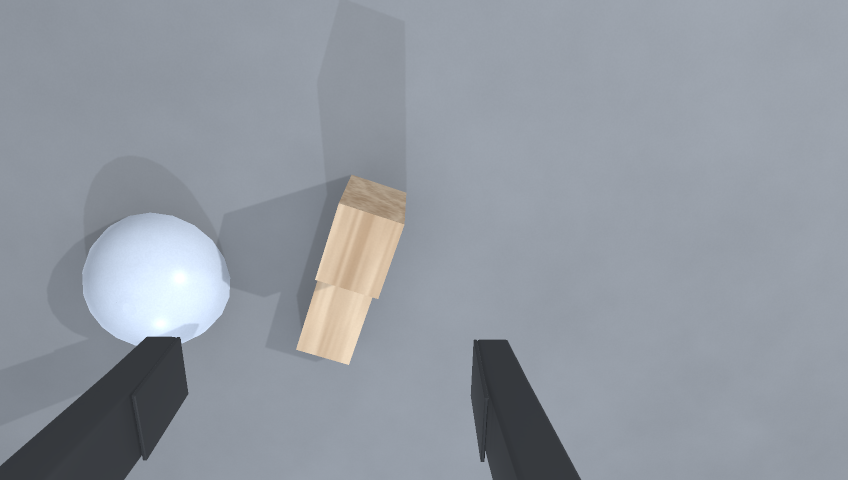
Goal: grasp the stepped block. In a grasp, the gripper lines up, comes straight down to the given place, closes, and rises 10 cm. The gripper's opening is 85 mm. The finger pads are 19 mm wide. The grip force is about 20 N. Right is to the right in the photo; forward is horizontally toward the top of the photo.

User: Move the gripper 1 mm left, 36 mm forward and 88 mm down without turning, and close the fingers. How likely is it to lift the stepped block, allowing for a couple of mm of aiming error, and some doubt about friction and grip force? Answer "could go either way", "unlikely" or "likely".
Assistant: unlikely
